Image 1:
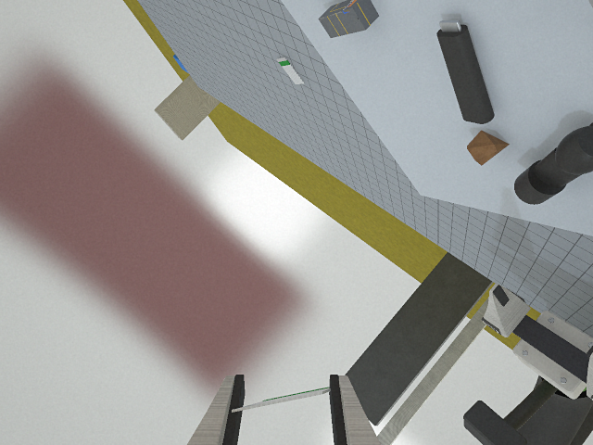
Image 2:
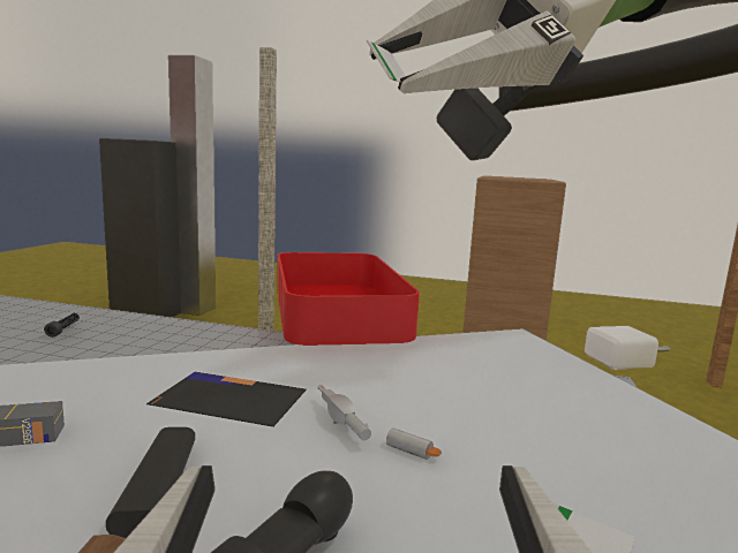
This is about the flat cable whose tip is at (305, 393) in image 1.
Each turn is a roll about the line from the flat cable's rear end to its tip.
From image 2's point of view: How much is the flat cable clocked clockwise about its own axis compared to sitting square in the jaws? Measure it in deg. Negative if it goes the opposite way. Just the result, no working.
11

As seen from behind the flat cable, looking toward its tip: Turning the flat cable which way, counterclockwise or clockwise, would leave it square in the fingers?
clockwise

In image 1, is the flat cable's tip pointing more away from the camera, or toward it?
away

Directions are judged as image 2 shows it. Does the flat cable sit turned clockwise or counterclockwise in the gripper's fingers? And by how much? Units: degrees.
11 degrees clockwise
